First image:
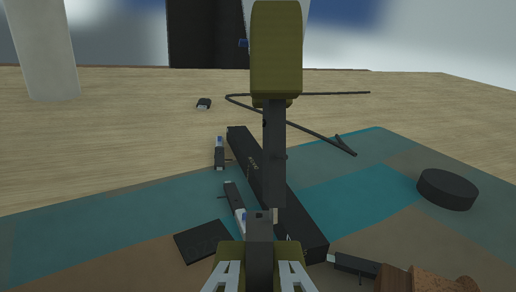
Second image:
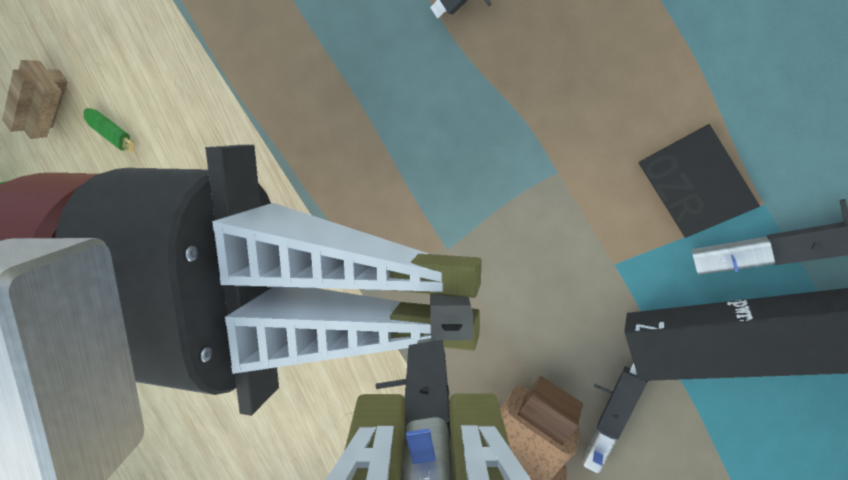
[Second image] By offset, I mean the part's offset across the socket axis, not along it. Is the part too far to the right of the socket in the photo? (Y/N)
N
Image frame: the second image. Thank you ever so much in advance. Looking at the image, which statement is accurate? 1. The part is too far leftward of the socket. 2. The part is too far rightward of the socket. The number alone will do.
1
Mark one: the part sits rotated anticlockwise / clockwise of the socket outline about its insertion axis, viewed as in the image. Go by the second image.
anticlockwise
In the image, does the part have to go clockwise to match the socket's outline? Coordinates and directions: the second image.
Yes.
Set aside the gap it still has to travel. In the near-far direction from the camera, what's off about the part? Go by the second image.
It's too far from the camera.
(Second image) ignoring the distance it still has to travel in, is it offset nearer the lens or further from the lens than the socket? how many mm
further from the lens, 4 mm
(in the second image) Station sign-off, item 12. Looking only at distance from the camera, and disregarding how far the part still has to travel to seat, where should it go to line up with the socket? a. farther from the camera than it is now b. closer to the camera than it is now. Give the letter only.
b
